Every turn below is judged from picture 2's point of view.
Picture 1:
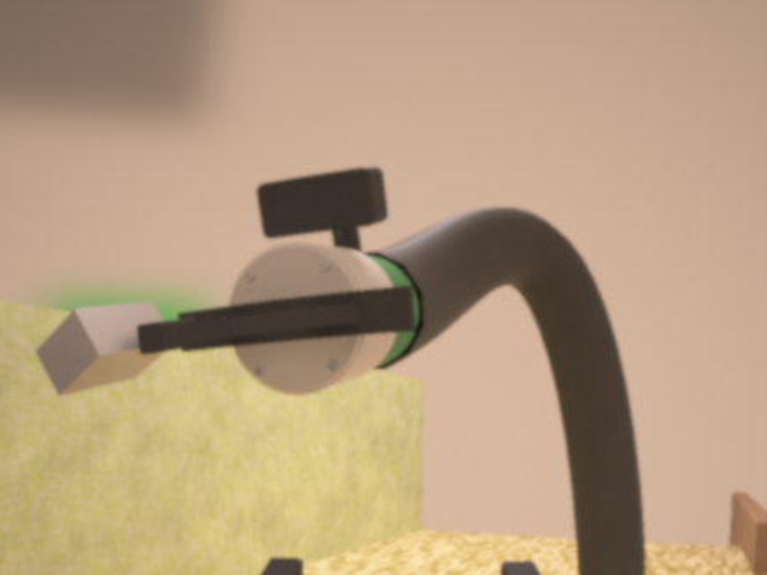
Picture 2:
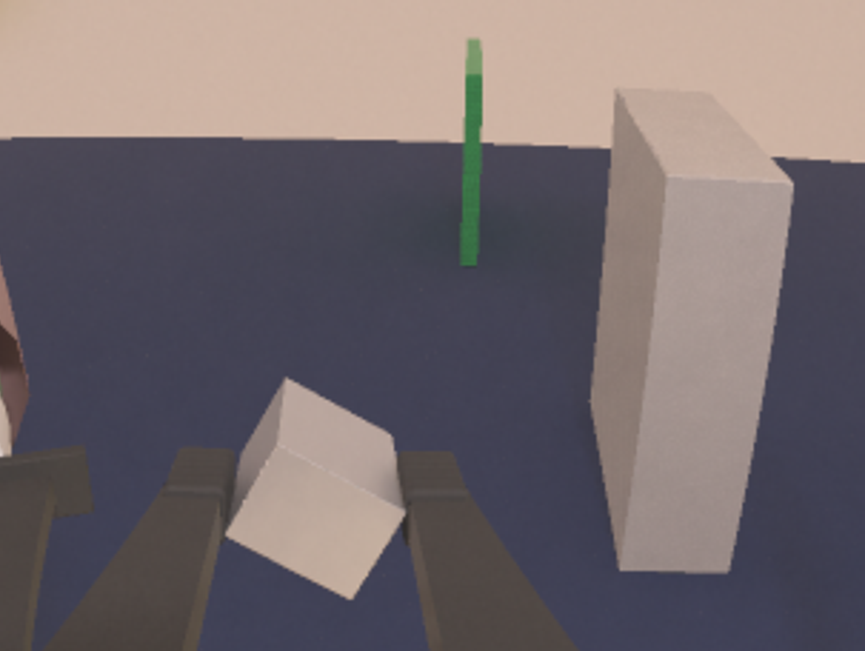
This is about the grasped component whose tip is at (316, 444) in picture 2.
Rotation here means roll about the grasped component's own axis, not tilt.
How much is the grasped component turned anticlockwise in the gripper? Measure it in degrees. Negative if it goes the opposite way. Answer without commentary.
-29
